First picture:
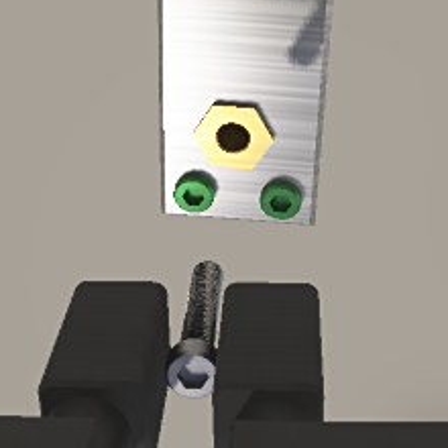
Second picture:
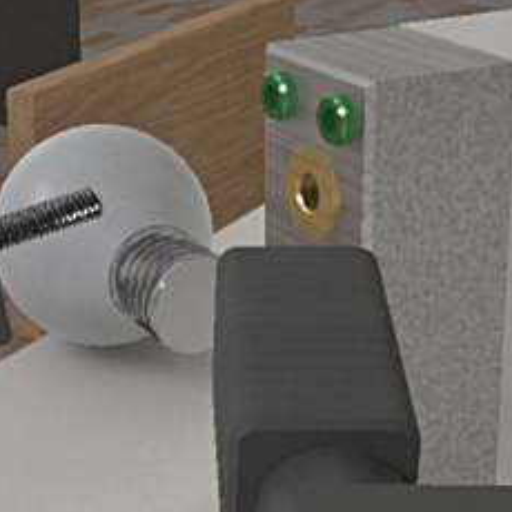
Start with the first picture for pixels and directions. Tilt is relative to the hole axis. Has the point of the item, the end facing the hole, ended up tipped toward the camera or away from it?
Away from it

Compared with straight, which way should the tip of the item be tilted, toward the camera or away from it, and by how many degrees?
Toward the camera, 11°

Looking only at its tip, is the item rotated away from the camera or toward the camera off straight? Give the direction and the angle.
Away from the camera, 11°

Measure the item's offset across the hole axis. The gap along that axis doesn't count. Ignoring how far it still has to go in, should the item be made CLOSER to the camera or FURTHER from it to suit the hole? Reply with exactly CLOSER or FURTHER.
CLOSER

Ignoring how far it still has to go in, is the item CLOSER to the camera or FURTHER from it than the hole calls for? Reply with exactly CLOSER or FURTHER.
FURTHER
